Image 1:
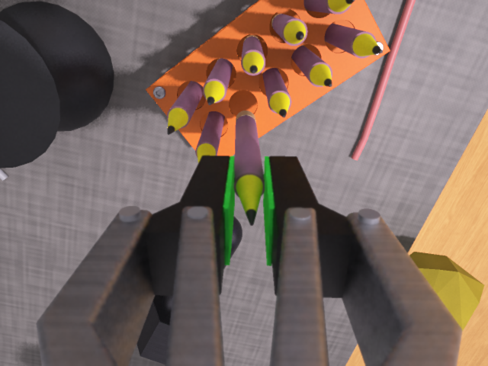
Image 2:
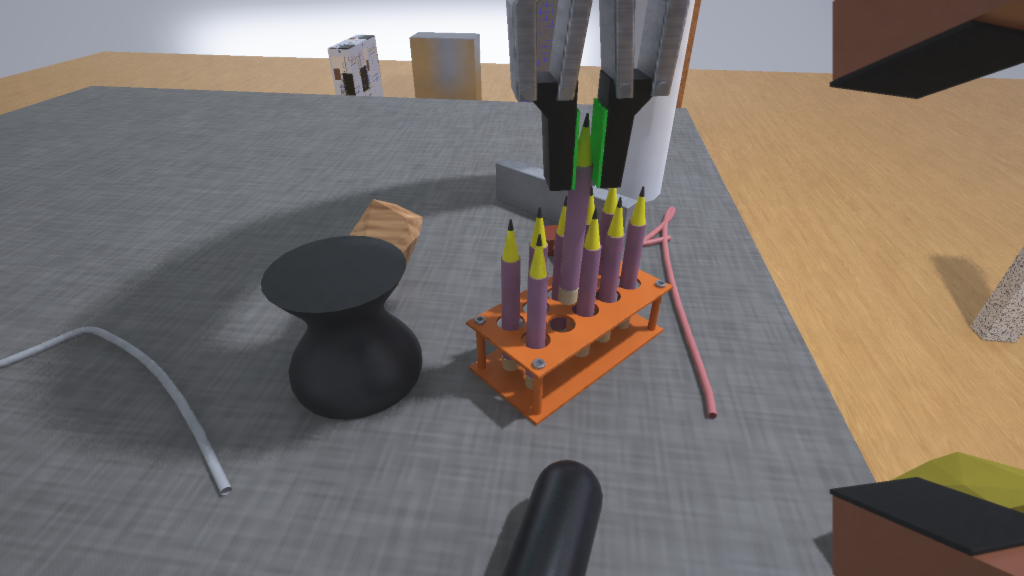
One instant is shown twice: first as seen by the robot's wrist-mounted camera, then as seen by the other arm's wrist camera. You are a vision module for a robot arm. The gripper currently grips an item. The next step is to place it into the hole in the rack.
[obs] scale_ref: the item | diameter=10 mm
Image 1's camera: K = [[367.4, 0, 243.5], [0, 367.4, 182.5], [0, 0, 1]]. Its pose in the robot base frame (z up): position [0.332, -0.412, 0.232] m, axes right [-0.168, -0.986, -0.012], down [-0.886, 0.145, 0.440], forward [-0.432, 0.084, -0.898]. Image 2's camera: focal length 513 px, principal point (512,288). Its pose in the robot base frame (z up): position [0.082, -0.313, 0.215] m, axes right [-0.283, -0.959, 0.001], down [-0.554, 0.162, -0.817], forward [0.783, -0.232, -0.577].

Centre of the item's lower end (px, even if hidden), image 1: (245,119)
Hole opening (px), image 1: (243,104)
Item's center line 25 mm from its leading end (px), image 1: (246,135)
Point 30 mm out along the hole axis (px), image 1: (242,120)
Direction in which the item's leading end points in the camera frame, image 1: [-0.01, -0.44, 0.90]
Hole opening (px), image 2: (561,323)
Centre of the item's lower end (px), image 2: (567,300)
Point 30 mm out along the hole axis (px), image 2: (564,278)
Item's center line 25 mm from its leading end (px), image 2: (571,260)
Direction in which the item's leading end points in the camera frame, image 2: [-0.03, 0.82, 0.57]
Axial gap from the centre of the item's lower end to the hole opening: 18 mm
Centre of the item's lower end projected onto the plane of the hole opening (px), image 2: (565,326)
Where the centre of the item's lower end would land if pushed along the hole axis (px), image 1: (245,110)

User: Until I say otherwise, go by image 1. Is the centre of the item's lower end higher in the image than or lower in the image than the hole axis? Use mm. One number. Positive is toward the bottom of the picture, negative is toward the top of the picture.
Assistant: 3

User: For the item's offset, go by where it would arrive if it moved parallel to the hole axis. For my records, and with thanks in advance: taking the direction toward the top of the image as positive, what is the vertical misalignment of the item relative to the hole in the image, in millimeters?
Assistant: -3 mm

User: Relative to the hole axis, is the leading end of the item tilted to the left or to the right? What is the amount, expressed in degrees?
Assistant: 1.4° left

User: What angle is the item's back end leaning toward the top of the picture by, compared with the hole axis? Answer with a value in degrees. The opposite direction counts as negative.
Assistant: 0.2
